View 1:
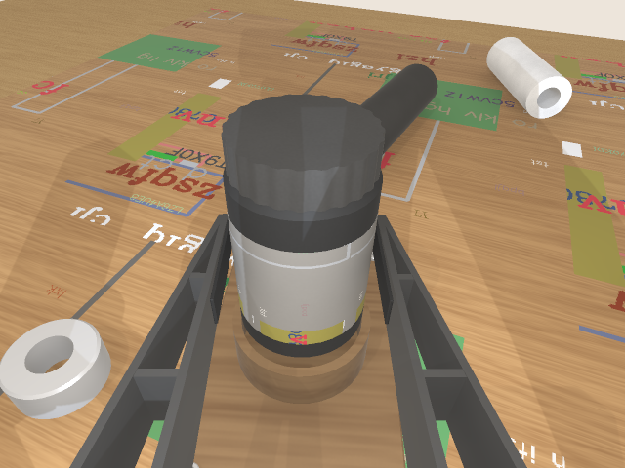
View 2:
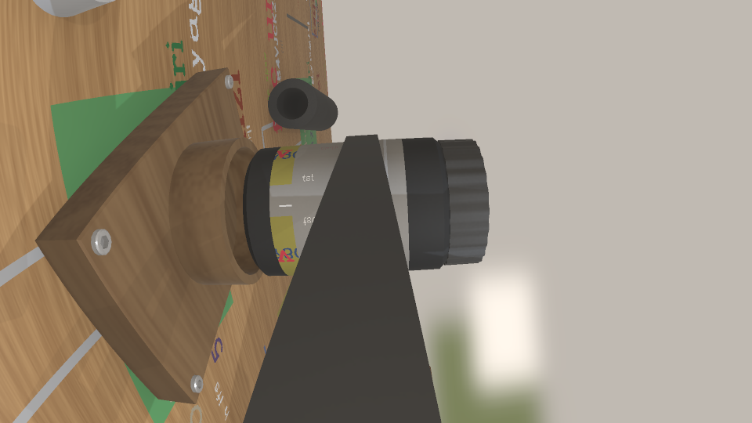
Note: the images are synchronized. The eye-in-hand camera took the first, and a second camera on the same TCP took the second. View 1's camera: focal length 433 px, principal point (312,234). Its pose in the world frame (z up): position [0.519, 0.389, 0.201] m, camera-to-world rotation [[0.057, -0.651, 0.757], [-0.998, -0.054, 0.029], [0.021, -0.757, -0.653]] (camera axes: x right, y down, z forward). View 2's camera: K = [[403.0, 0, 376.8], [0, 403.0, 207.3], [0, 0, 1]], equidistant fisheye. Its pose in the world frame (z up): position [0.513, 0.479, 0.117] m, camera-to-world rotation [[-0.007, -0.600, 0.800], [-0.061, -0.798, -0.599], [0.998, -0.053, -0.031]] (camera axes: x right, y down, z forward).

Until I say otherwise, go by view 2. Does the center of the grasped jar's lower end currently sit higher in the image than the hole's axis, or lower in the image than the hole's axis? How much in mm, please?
Lower, 0.9 mm
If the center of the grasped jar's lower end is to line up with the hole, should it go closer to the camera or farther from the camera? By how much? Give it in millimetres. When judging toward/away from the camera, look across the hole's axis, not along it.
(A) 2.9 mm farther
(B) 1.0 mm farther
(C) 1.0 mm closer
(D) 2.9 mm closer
B
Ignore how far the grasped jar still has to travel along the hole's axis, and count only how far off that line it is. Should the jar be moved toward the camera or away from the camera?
away from the camera
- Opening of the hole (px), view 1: (301,314)
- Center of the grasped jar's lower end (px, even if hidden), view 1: (302,308)
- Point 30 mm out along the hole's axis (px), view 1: (302,259)
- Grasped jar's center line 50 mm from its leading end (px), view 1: (302,202)
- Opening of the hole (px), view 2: (249,210)
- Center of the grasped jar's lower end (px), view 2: (263,212)
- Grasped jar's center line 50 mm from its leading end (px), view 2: (402,204)
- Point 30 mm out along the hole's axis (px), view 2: (330,206)
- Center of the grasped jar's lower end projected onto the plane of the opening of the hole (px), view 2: (249,213)
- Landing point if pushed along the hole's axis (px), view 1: (301,317)
